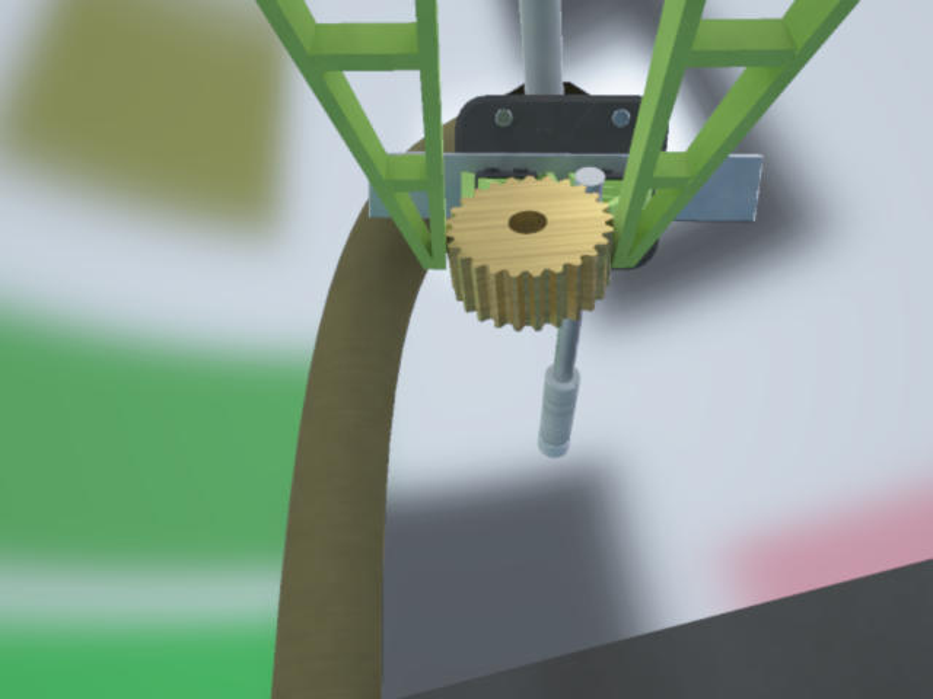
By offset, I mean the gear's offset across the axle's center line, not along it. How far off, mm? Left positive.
8.1 mm
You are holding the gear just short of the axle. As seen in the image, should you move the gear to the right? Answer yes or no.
Yes
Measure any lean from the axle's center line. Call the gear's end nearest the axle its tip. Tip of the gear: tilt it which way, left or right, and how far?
4.7° to the left
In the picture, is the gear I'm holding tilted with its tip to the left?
No
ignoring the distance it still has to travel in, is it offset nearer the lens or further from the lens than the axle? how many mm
nearer the lens, 30.2 mm
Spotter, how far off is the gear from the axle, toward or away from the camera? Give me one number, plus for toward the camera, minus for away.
+30.2 mm
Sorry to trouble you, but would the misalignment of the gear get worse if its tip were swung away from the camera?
No
